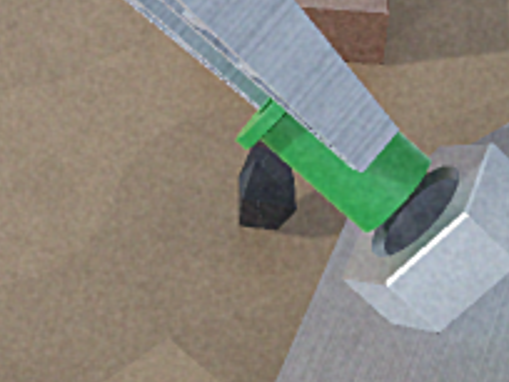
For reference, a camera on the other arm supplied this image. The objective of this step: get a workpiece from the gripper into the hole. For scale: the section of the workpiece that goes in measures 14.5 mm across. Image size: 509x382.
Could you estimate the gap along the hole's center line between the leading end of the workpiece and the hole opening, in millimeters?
3

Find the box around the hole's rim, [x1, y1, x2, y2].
[377, 172, 452, 249]

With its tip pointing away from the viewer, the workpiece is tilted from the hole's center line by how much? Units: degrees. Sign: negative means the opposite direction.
-11

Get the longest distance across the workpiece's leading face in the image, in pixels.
98

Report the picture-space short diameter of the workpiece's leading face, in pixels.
16

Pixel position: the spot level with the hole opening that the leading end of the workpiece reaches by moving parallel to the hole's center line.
[410, 208]

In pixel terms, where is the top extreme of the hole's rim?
[449, 174]

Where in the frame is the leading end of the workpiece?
[397, 196]

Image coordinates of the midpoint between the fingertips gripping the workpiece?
[344, 135]

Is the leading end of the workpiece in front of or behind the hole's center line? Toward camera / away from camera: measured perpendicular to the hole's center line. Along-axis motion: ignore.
Behind

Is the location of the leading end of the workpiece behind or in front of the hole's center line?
Behind

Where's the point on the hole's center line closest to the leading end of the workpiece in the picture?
[401, 198]

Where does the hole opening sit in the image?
[414, 210]
